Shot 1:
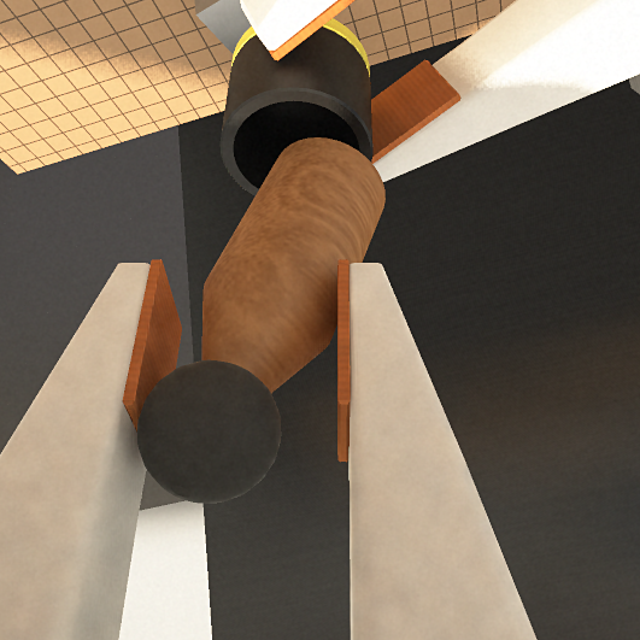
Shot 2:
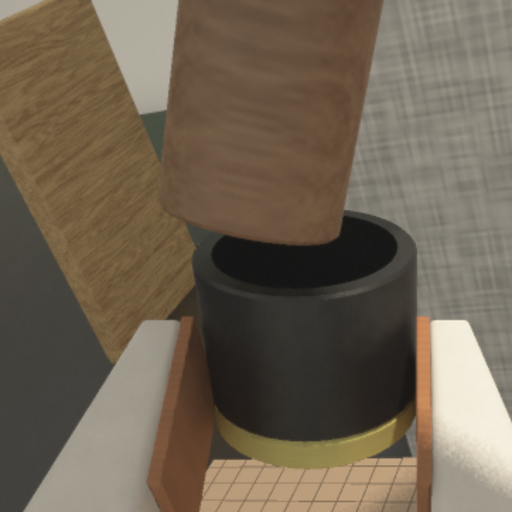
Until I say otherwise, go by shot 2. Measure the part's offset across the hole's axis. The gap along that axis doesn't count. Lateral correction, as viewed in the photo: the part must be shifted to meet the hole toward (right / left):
Right

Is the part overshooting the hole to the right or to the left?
left

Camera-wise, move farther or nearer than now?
Farther

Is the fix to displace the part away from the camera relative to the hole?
Yes

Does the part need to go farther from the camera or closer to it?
Farther from the camera, by 2.5 mm.

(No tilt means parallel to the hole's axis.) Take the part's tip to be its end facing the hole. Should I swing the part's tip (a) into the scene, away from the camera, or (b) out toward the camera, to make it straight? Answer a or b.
a

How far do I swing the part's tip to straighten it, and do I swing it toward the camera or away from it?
9.6°, away from the camera

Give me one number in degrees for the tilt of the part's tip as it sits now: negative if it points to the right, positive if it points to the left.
+14.3°
